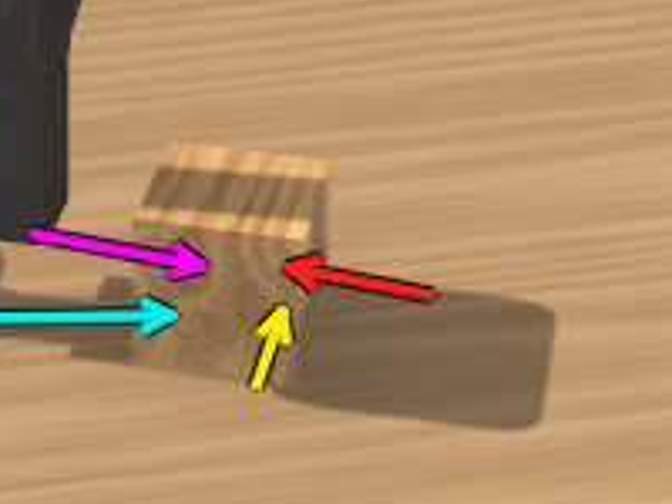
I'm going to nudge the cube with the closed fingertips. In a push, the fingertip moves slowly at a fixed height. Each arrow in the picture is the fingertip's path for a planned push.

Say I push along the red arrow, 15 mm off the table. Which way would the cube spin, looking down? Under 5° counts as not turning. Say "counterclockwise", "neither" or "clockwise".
neither
